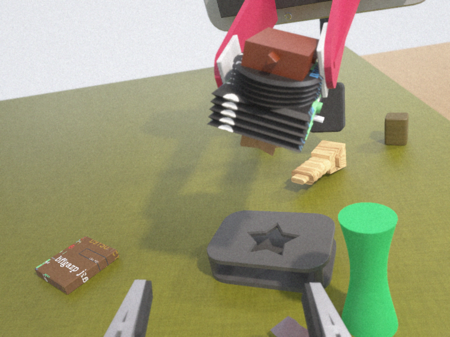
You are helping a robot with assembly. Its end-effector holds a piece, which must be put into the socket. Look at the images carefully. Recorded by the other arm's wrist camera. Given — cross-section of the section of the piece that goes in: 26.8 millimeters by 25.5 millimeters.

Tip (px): [262, 142]
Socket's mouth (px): [270, 239]
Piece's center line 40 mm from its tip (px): [281, 62]
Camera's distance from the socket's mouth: 23.3 cm
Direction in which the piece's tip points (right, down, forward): [-0.16, 0.84, 0.52]
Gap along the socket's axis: 66.0 mm
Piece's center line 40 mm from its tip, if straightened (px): [250, 60]
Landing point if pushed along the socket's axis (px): [277, 249]
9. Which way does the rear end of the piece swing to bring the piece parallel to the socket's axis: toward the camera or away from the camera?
Away
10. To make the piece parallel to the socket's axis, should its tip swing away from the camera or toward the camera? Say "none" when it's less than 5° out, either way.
Toward
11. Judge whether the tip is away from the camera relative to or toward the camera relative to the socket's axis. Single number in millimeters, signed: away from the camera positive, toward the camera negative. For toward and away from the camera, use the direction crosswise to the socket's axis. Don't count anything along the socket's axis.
-11.0
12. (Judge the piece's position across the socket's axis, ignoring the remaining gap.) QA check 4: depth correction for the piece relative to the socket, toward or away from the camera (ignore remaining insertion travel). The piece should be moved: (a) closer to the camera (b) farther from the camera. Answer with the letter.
b
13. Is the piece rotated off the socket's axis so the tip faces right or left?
Left
